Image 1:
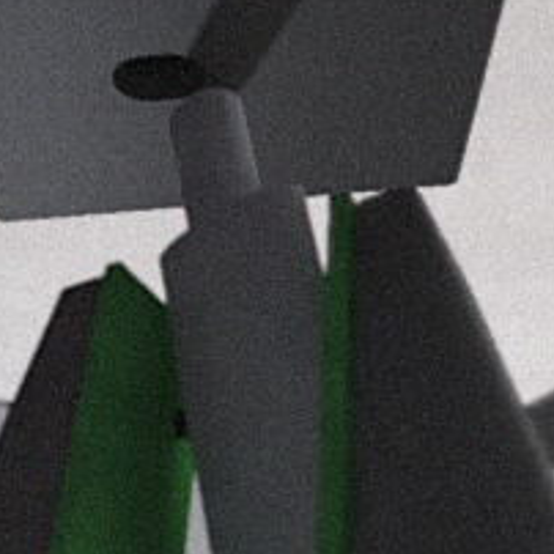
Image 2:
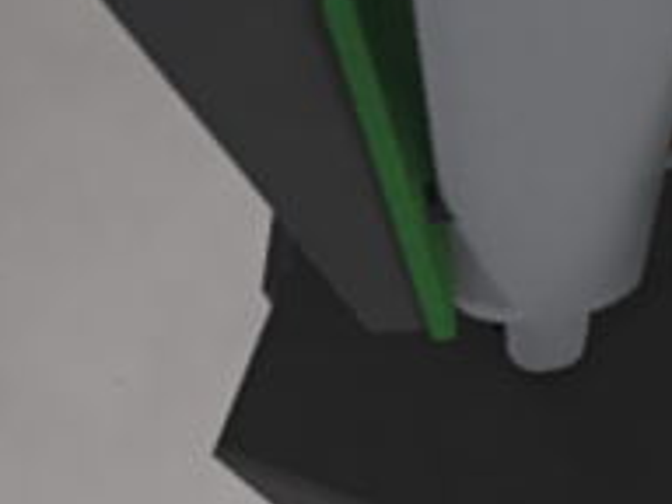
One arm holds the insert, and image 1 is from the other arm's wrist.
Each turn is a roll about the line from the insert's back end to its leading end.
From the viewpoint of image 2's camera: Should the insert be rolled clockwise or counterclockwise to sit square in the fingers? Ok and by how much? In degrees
Clockwise, 9 degrees
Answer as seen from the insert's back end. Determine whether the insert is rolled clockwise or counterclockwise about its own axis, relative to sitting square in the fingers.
Counterclockwise
